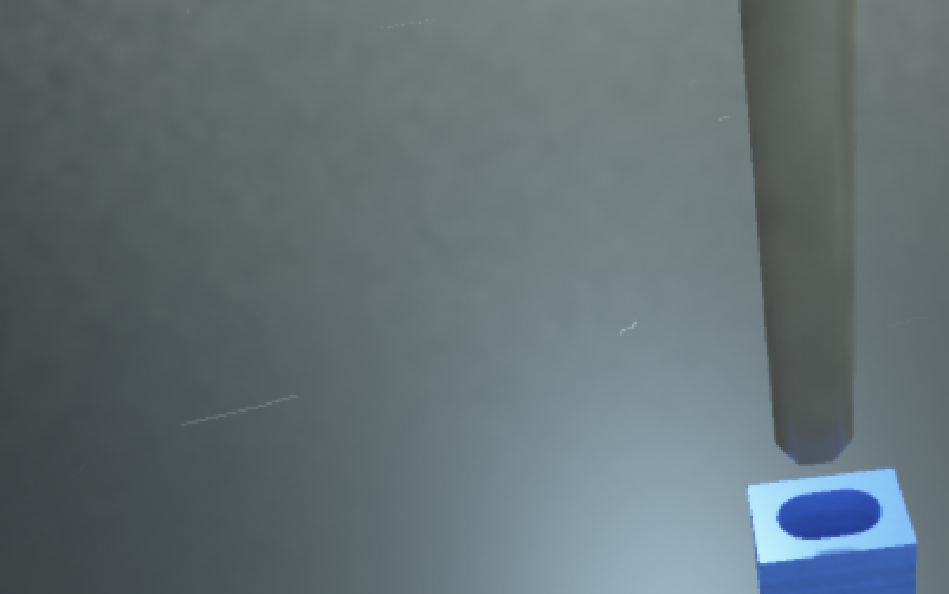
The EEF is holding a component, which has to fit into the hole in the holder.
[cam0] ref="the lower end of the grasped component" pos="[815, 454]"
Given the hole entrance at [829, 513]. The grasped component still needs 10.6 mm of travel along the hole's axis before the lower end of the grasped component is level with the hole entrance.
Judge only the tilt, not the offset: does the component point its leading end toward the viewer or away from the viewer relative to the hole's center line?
Away

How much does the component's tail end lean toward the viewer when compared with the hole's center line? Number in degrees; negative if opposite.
8.2
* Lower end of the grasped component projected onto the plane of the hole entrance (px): [818, 512]

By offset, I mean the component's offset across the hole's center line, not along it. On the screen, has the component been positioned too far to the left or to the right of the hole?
It has been positioned too far to the left.
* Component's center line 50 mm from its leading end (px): [802, 106]

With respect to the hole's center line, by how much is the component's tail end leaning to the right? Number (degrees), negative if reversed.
0.8

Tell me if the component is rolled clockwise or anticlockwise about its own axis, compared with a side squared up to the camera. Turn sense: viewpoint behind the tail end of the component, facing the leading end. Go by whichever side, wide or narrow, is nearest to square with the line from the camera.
Anticlockwise
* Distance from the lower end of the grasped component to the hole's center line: 1.7 mm
